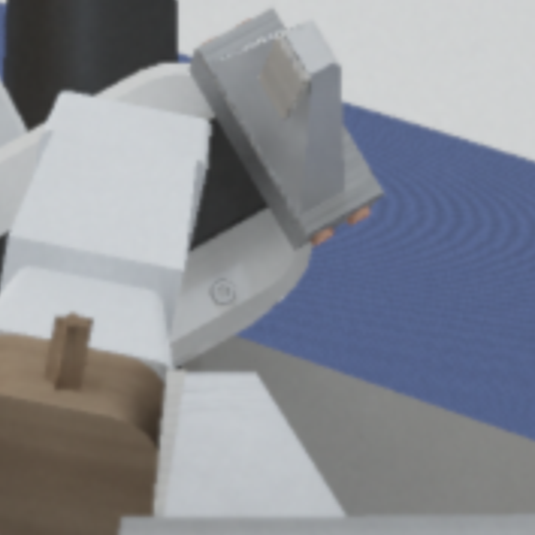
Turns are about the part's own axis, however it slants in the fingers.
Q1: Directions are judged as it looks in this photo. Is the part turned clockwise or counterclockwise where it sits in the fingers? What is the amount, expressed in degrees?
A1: clockwise, 12 deg
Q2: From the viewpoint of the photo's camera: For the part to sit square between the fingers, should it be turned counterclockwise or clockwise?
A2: counterclockwise
